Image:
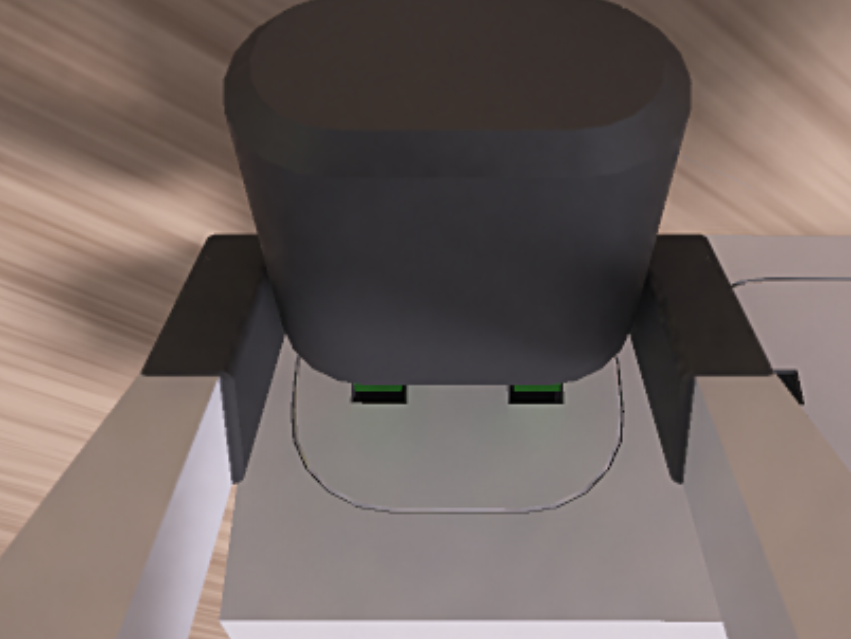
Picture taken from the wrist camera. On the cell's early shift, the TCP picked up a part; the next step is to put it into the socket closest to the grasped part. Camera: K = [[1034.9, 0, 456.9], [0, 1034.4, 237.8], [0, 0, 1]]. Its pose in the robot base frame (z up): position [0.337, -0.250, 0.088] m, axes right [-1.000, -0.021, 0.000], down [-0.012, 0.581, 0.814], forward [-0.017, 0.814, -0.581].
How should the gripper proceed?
It's lined up and straight, so guide it straight in.
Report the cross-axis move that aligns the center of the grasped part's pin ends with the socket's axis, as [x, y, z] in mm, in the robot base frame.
[0.0, 0.0, 0.1]
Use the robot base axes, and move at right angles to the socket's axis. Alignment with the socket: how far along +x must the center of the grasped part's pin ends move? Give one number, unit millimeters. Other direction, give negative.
0.0
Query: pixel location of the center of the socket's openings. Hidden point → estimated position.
(457, 385)
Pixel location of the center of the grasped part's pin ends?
(457, 380)
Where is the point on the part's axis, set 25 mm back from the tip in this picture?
(457, 283)
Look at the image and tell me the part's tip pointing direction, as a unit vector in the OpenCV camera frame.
[0.00, 0.58, 0.81]
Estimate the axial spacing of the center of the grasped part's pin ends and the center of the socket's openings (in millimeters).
1.4
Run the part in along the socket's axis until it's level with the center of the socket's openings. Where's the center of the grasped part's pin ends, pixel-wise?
(457, 385)
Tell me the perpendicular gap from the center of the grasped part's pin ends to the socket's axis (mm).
0.1
